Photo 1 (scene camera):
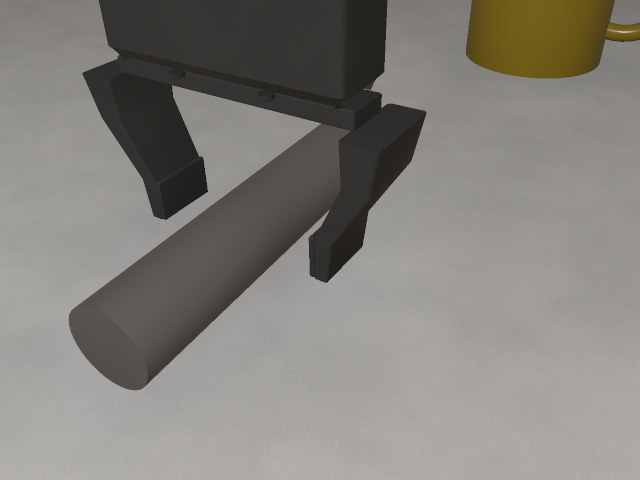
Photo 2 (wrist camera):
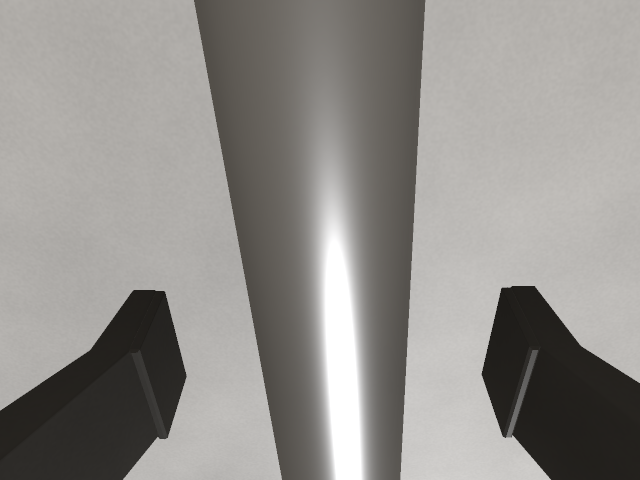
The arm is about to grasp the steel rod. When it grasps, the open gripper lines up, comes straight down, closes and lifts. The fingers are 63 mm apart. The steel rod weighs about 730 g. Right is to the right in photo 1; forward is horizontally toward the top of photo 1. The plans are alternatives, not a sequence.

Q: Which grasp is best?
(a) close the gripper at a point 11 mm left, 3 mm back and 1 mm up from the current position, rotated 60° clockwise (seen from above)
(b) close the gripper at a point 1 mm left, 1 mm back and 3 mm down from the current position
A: (b)

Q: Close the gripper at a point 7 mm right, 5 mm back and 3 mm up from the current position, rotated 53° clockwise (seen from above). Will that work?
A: No

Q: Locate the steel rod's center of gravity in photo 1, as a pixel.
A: (252, 226)
